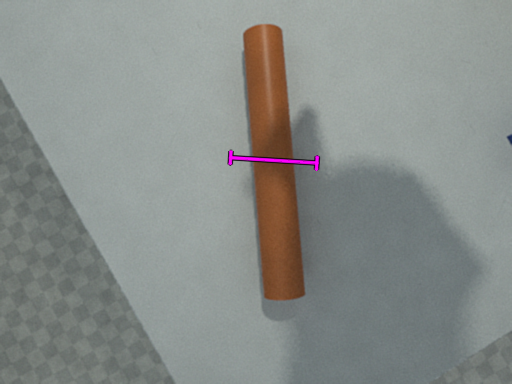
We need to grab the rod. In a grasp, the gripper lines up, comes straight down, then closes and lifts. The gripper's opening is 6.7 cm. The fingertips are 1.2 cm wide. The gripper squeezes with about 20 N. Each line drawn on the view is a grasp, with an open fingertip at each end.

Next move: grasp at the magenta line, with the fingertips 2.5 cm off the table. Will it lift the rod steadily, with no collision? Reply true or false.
false
